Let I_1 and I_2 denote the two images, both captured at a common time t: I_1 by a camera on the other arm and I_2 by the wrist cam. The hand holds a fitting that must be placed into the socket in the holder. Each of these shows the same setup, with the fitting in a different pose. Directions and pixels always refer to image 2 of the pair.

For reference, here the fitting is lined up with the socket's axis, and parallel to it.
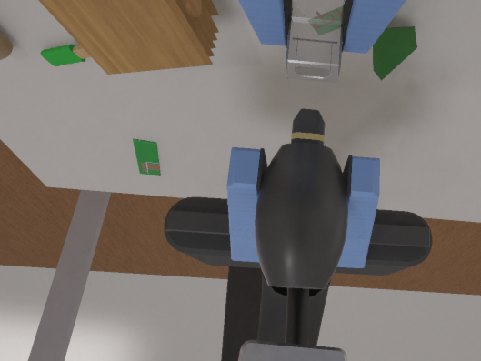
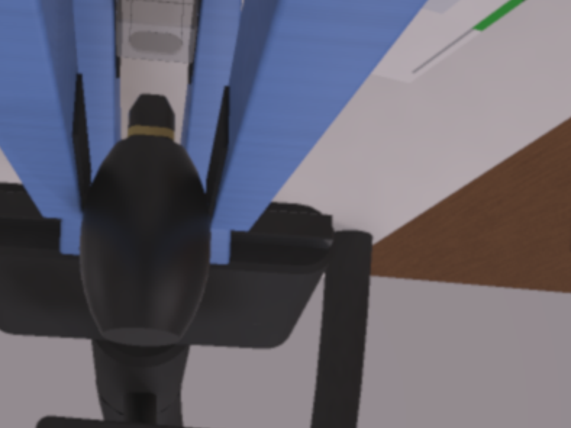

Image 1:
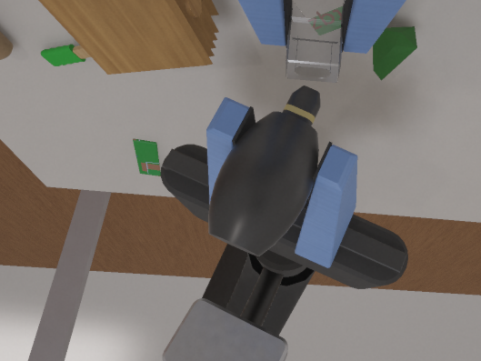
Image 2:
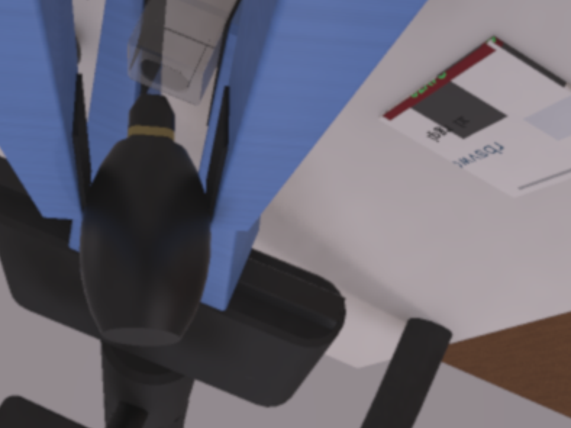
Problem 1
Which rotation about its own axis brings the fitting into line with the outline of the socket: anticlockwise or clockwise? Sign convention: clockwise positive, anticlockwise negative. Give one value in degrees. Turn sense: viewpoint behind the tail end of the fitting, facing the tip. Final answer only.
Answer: -1
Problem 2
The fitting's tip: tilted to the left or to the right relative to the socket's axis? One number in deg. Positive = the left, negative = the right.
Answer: 20
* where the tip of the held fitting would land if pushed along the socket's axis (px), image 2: [163, 75]

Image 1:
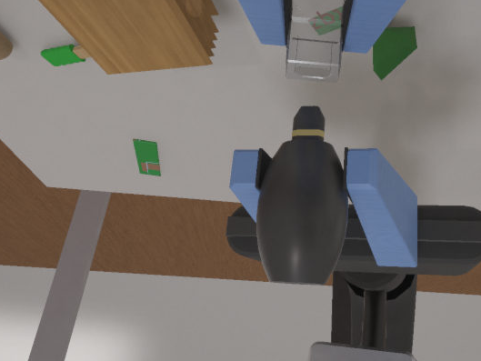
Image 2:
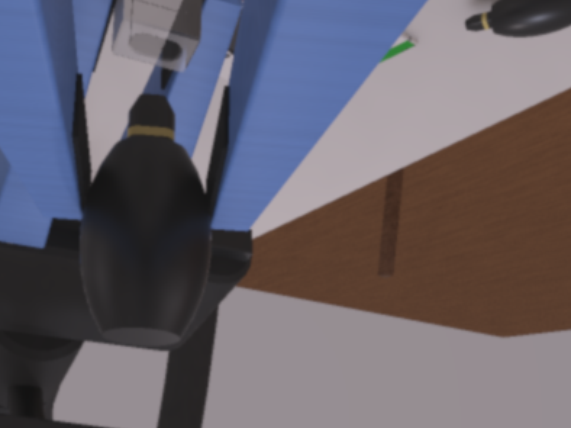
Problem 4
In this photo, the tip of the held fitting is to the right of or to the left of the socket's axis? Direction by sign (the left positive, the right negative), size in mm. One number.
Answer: 0.0
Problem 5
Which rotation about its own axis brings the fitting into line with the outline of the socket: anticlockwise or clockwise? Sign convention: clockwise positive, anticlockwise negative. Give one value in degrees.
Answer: 15
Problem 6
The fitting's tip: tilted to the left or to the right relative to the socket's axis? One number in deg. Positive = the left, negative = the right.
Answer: 0
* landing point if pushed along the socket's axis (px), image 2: [155, 47]

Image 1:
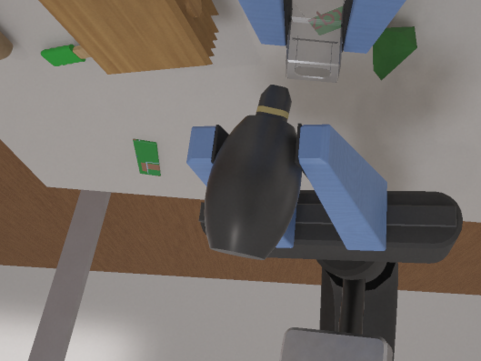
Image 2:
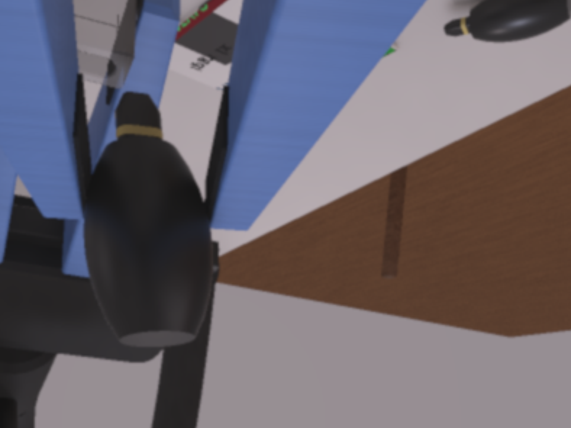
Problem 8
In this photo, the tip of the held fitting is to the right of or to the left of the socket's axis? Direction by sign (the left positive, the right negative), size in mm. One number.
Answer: -8.6
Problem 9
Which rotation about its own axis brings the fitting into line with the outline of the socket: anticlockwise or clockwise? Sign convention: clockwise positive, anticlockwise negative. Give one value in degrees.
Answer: -1
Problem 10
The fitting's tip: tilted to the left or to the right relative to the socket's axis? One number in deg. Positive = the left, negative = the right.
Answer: 8
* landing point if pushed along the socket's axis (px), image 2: [137, 72]

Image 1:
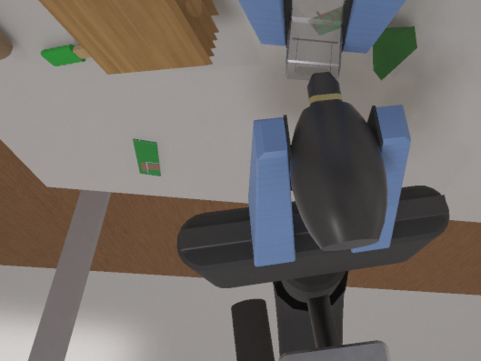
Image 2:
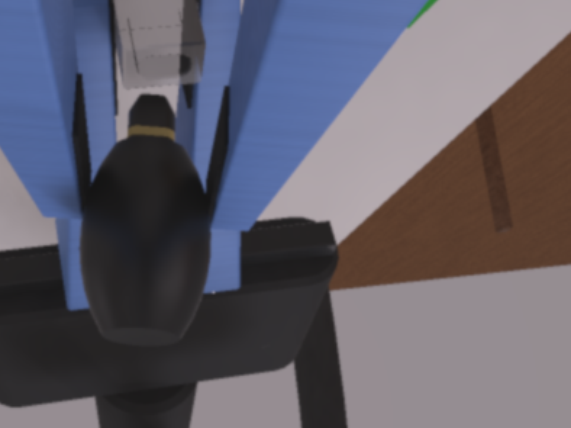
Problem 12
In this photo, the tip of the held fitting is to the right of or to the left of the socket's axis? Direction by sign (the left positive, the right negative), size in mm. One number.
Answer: 2.9
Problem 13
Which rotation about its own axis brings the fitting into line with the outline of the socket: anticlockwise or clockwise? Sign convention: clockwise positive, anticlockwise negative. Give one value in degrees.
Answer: 0
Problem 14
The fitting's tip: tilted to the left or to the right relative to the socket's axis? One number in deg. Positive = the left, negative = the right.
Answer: -12
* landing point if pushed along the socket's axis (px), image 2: [150, 85]
